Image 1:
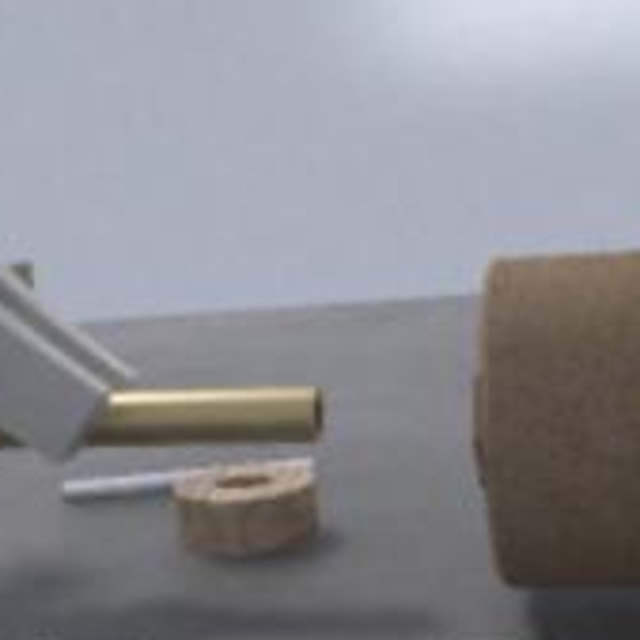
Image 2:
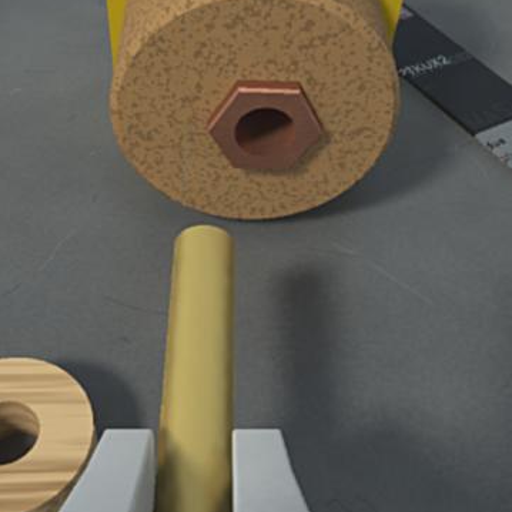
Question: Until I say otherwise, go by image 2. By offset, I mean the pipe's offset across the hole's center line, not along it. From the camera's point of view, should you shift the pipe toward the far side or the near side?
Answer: The far side
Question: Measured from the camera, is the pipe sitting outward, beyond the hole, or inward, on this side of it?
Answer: Inward
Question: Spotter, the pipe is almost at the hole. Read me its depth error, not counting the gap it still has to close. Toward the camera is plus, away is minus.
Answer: +1 mm
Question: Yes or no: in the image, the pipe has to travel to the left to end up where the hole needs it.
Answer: No
